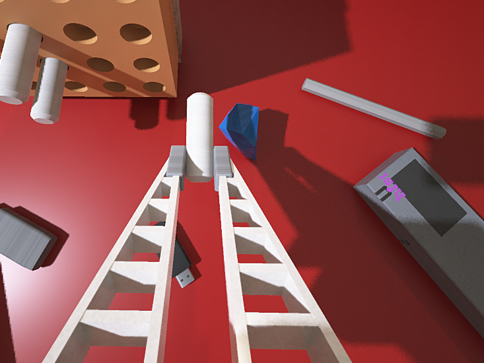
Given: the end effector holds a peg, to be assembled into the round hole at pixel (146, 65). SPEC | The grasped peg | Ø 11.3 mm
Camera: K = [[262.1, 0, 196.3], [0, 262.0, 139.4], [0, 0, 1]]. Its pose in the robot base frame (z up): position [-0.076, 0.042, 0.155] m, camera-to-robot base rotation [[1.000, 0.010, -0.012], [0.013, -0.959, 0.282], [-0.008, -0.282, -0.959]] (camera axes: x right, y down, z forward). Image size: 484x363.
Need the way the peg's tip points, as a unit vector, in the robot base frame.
[0.00, 1.00, 0.04]
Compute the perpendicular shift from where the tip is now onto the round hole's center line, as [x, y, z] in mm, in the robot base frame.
[-25.9, 0.0, -6.2]
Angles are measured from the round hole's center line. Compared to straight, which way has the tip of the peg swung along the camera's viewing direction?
Toward the camera
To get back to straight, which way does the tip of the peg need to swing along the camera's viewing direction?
Away from the camera
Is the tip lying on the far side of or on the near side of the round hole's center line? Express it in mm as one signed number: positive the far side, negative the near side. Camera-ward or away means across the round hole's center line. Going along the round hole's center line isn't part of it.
-9.3
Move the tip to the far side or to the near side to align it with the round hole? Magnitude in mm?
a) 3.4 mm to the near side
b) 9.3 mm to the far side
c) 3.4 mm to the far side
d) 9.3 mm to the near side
b
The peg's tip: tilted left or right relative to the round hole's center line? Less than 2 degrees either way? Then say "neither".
neither
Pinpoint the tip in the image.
[200, 96]
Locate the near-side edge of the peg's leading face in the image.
[201, 92]
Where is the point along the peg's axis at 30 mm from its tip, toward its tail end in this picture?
[199, 164]
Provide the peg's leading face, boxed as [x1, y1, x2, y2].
[191, 92, 209, 99]
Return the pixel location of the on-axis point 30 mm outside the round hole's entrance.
[142, 124]
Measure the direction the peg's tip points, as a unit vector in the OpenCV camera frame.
[0.01, -0.97, 0.24]
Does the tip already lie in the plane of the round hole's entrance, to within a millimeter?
No
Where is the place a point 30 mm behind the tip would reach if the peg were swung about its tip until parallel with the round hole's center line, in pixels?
[199, 163]
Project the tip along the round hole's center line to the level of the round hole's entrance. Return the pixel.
[200, 58]
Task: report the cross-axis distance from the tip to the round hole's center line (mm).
26.6 mm
